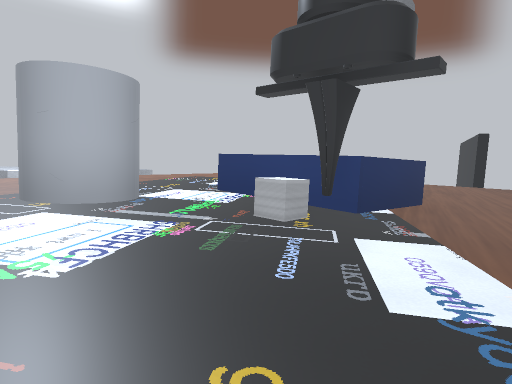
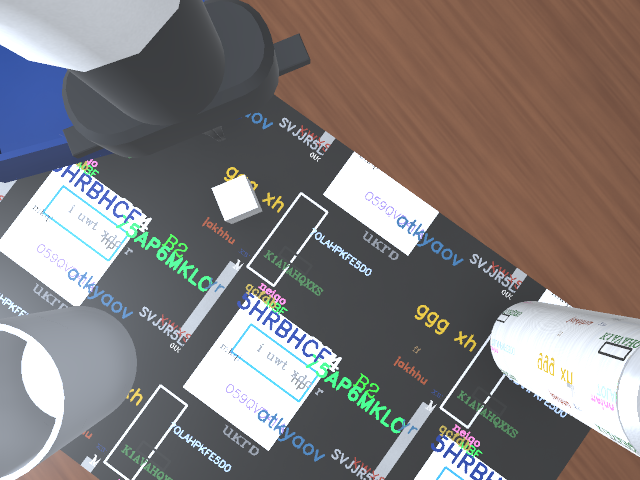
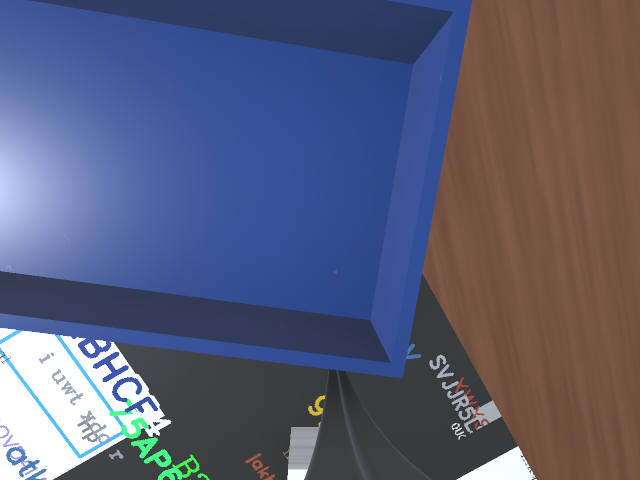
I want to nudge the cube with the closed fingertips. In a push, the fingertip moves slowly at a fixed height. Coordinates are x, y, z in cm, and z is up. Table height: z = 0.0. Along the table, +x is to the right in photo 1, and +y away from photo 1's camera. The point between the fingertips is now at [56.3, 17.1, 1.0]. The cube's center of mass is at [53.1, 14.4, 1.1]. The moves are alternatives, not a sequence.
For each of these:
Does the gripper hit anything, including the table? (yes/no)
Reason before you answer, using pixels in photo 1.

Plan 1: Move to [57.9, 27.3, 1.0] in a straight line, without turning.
Path of the gripper's tip: [326, 195] to [319, 185]
Height above the table: 1.0 cm to 1.0 cm
After 1.0 cm, a finger hits the tray at [336, 158].
Answer: yes

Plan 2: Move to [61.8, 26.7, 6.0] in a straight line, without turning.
Path of the gripper's tip: [326, 195] to [366, 134]
Height above the table: 1.0 cm to 6.0 cm
After 1.0 cm, a finger hits the tray at [340, 157].
Answer: yes

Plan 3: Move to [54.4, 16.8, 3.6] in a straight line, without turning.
Path of the gripper's tip: [326, 195] to [300, 154]
Height above the table: 1.0 cm to 3.6 cm
Nothing is in the way.
Answer: no

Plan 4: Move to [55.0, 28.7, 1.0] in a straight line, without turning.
Path of the gripper's tip: [326, 195] to [289, 182]
Height above the table: 1.0 cm to 1.0 cm
After 1.3 cm, a finger hits the tray at [331, 156].
Answer: yes
